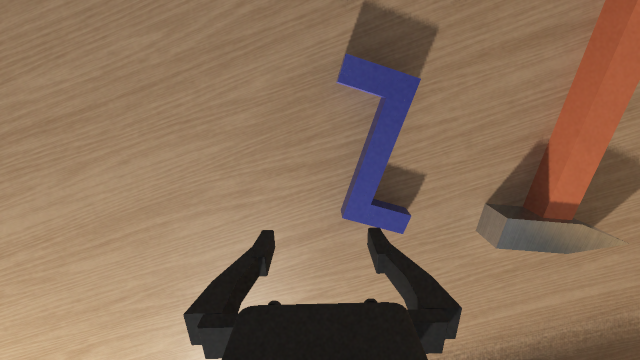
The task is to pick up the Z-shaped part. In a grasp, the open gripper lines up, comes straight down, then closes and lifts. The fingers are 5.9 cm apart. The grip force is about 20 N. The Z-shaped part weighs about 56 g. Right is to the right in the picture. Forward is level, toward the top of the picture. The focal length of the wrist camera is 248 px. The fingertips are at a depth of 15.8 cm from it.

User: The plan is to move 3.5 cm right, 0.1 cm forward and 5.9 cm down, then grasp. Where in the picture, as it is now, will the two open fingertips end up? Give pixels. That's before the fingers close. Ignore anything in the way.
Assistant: (326, 199) and (394, 198)

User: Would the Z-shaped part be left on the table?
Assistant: No
